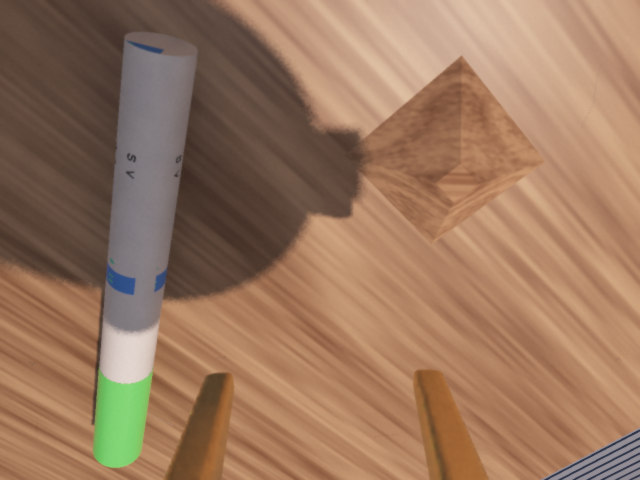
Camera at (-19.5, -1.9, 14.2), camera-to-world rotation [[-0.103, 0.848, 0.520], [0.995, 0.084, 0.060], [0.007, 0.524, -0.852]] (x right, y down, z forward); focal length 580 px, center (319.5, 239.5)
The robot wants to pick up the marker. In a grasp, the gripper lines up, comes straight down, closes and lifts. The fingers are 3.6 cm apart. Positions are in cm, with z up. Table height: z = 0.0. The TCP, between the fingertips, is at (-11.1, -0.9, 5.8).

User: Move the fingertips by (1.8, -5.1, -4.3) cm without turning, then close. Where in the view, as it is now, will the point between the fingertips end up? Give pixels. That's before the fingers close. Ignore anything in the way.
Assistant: (130, 299)

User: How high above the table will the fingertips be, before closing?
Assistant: 1.5 cm

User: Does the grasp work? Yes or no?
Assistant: No
